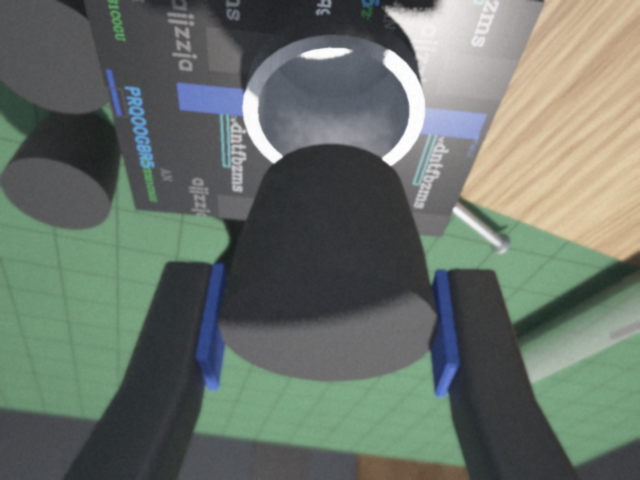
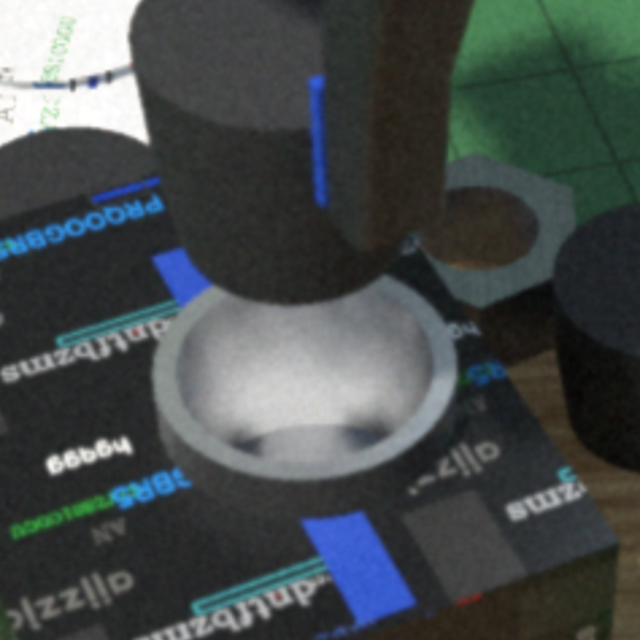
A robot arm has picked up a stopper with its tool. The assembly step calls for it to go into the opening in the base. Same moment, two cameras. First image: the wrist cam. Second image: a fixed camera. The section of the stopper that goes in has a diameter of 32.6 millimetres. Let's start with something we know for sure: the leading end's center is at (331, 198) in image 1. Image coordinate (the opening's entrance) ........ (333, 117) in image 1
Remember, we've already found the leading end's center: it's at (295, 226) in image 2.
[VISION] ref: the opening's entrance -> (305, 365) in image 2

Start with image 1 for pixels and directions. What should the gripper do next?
It's lined up and straight, so push it straight in.
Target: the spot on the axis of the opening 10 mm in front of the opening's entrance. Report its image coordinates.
(332, 148)
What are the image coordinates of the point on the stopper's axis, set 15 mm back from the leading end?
(329, 261)
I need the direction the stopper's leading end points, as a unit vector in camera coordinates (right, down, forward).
[0.04, -0.78, 0.63]
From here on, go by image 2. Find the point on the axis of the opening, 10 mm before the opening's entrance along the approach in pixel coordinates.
(301, 310)
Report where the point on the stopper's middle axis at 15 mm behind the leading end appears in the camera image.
(289, 130)
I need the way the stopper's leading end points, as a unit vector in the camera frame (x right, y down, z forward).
[-0.02, 0.65, 0.76]
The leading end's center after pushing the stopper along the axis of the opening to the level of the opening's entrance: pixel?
(304, 365)
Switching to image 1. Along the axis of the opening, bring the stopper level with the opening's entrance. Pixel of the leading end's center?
(333, 117)
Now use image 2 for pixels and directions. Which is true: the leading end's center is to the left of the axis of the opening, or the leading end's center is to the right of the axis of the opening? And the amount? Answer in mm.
Left, 0.1 mm
